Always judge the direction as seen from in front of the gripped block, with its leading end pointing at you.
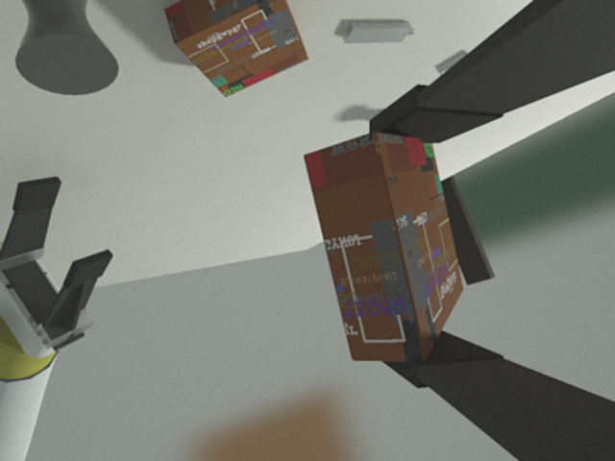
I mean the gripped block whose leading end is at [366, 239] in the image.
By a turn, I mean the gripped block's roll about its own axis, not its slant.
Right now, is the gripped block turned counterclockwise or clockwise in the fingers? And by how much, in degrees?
11 deg clockwise
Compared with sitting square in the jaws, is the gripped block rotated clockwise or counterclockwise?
clockwise
